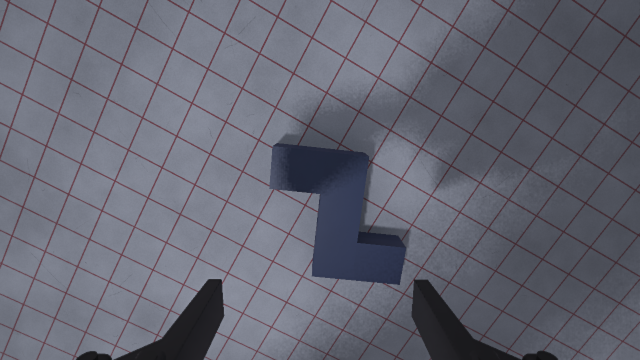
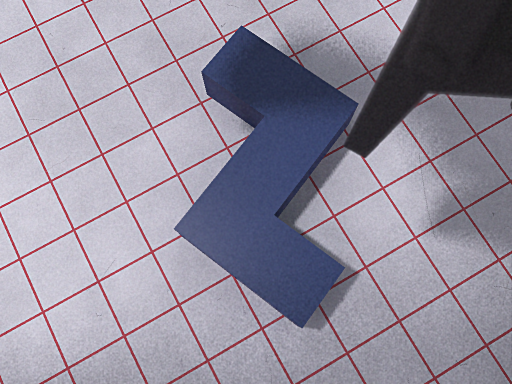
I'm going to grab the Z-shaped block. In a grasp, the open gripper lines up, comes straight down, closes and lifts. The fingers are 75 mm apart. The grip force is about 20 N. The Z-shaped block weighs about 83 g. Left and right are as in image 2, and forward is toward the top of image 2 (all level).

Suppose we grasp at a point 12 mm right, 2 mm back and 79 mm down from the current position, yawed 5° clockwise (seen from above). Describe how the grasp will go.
The fingers miss it, and close on air.
